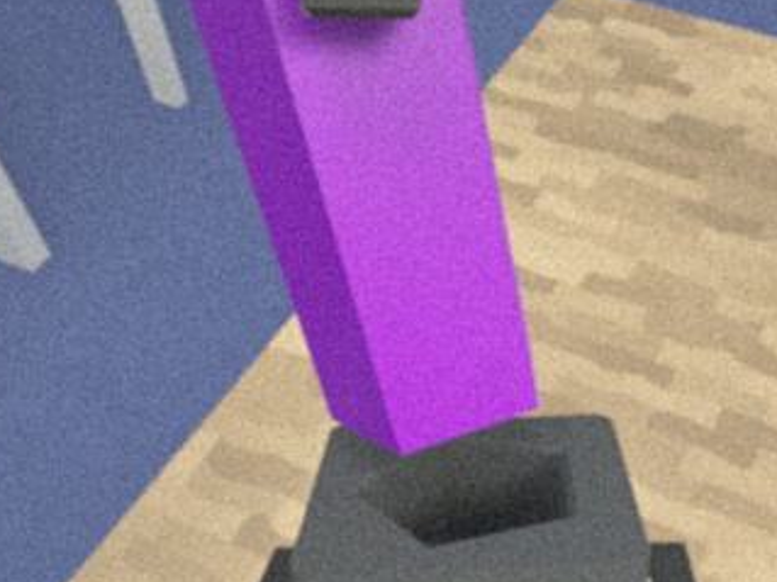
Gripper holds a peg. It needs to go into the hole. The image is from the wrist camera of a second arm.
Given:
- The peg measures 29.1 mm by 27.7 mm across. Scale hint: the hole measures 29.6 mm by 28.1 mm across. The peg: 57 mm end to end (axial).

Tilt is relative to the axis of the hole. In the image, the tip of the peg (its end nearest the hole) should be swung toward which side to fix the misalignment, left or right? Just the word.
left

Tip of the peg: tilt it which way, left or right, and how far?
10° to the left

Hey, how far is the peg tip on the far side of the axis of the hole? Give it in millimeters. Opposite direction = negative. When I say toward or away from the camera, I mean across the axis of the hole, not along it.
+4.8

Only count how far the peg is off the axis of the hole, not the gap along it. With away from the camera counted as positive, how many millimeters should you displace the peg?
-4.8 mm
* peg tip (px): (443, 397)
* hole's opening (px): (471, 482)
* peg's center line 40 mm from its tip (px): (355, 61)
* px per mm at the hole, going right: 7.5
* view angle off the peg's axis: 67°
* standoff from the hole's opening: 10.4 mm
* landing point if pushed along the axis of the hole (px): (448, 467)
